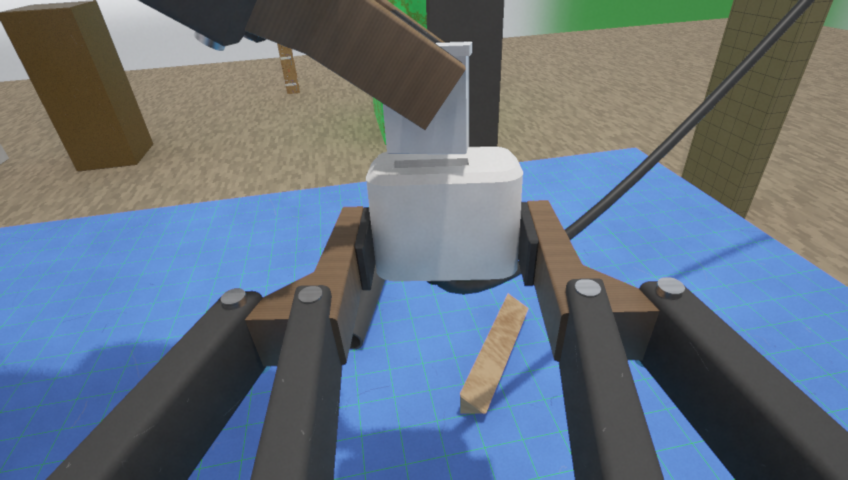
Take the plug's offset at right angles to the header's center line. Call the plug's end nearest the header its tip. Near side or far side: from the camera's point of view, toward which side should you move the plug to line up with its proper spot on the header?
Far side
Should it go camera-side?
No.
